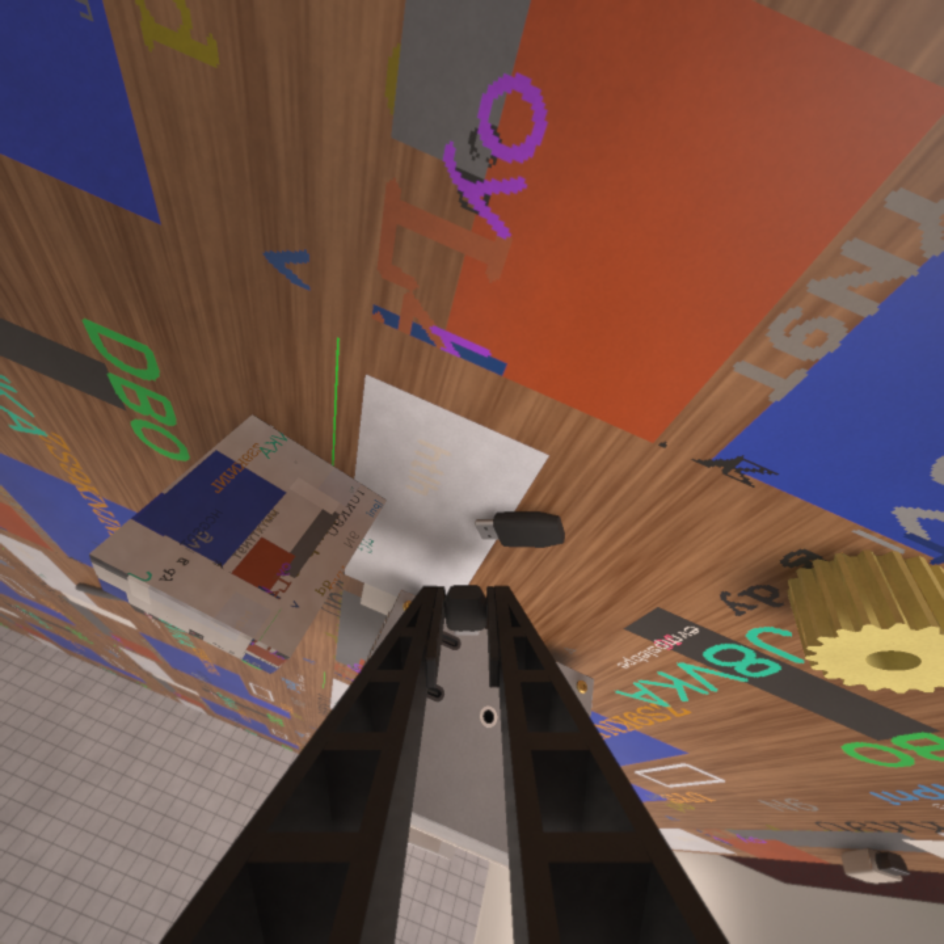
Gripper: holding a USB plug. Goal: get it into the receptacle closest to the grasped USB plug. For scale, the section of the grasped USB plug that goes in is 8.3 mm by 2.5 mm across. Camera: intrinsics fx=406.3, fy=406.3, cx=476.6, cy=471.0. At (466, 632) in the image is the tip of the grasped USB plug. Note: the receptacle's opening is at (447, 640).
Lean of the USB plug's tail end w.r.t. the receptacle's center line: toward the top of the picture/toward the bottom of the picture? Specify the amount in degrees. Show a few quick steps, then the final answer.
Tip at (466, 632)
20 mm back along its center line: (465, 602)
If it were straight, that would be at (488, 609)
The difference has a component of 6.0 px toward the top of the picture
At about 3.37 px/mm, that's 6.0 / 3.37 = 1.8 mm
Its tail end leans asin(1.8 / 20) = 5° that way, so its tip points toward the bottom of the picture
Final answer: up, 5°
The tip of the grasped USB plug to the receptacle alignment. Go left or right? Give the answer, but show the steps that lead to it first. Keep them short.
Tip at (466, 632), receptacle at (447, 640)
Gap along the axis ≈ 26.1 mm
Pushed straight in, it lands at (444, 654)
Its miss has a component of 2.1 px left
Scale that way ≈ 2.57 px/mm
Offset = 2.1 / 2.57 = 0.8 mm
Final answer: right
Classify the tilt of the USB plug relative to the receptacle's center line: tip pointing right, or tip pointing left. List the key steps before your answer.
Tip at (466, 632)
20 mm back along its center line: (465, 602)
If it were straight, that would be at (488, 609)
The difference has a component of 21.5 px left
At about 3.28 px/mm, that's 21.5 / 3.28 = 6.6 mm
Its tail end leans asin(6.6 / 20) = 19° that way, so its tip points right
Final answer: right
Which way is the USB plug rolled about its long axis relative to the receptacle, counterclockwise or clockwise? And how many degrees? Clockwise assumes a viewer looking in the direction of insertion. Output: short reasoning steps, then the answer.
Across its tip, its midline runs from (454, 632) to (479, 632)
Matched to the receptacle, that would run from (454, 628) to (478, 635)
So it's rolled about 17° counterclockwise
Final answer: counterclockwise, 17°
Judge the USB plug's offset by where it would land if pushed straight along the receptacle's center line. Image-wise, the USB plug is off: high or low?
Low
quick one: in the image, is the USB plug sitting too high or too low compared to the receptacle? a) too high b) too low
b
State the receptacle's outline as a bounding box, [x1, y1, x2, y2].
[437, 633, 458, 647]
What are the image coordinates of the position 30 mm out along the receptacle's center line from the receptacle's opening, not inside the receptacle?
(473, 612)
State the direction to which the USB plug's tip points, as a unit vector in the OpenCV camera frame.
[0.00, 0.71, 0.71]
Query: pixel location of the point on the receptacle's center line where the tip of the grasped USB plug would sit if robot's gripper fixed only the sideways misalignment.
(469, 616)
